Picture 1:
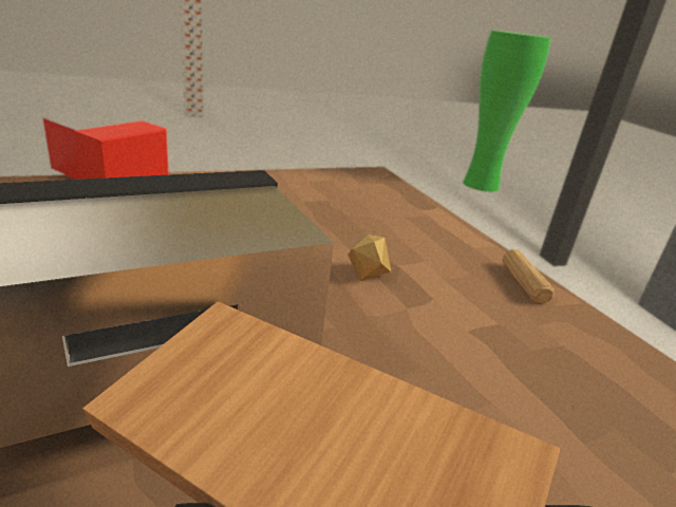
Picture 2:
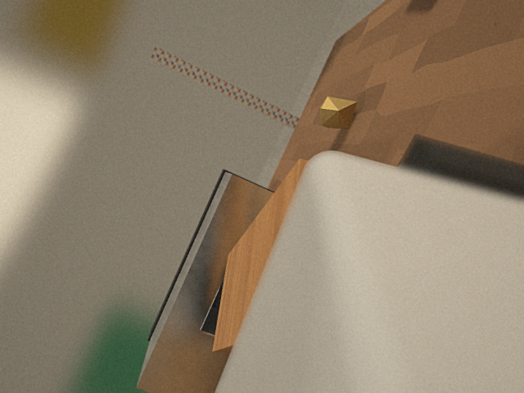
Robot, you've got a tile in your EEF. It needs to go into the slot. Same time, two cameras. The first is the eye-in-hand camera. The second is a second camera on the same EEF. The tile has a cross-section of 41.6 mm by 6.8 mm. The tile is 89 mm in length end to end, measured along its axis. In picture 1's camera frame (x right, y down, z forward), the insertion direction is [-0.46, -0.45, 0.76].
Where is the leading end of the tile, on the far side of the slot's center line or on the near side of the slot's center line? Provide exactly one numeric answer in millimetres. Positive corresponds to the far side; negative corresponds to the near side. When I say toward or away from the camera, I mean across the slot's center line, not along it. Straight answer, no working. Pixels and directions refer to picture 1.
-1
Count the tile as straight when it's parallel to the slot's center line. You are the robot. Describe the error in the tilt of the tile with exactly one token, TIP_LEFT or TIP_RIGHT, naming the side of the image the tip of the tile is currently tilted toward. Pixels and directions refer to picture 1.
TIP_LEFT
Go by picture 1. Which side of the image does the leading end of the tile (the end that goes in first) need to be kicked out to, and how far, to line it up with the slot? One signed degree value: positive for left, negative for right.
-30.3°
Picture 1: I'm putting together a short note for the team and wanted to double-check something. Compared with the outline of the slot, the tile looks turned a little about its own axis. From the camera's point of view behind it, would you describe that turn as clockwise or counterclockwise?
Counterclockwise
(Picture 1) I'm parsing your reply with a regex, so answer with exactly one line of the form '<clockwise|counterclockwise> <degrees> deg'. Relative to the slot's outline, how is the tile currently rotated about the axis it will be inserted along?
counterclockwise 10.8 deg
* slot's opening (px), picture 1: [159, 333]
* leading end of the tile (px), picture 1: [161, 357]
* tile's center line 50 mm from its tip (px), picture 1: [329, 448]
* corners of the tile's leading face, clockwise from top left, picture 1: [82, 407], [217, 301], [221, 319], [92, 427]
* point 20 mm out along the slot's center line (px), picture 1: [174, 382]
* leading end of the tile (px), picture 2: [228, 301]
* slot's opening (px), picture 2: [228, 291]
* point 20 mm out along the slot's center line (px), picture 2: [231, 307]
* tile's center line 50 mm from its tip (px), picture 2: [259, 276]
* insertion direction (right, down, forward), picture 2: [-0.16, -0.08, 0.98]
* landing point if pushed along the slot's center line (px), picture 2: [226, 293]
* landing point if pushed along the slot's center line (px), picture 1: [153, 333]
